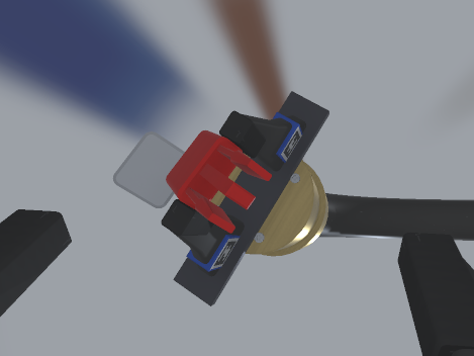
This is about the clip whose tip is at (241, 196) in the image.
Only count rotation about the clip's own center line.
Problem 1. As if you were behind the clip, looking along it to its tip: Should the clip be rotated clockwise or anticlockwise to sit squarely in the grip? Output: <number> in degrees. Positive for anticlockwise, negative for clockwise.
-4
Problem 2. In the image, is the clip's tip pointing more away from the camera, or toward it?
toward
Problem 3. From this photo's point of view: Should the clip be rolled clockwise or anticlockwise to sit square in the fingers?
anticlockwise
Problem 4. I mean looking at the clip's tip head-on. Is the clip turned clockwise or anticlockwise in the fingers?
clockwise
